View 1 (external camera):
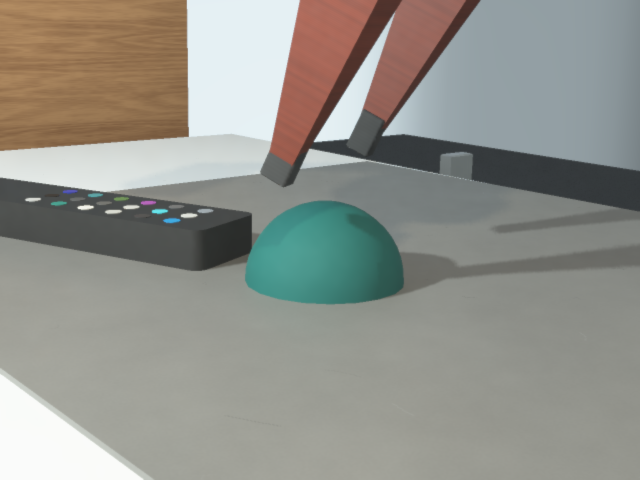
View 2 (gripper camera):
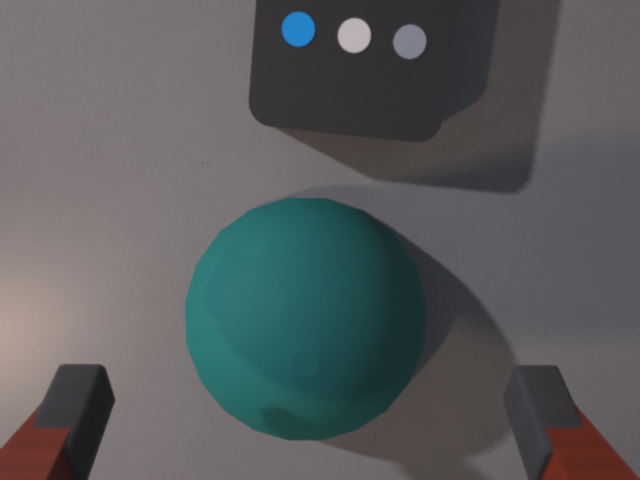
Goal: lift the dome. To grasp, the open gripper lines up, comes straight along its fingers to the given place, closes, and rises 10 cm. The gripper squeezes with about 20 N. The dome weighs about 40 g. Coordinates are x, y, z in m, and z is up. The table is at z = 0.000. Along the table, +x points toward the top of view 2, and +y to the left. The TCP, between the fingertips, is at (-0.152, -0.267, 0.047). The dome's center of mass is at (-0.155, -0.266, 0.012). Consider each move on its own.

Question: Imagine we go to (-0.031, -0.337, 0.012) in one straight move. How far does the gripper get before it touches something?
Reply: About 0.114 m

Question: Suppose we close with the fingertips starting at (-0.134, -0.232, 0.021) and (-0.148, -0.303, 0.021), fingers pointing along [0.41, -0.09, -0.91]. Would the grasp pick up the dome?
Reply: No.

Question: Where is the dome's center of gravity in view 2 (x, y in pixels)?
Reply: (305, 330)

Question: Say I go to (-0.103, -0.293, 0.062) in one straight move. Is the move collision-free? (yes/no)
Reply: yes

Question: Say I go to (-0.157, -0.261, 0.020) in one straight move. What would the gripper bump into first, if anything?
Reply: Nothing
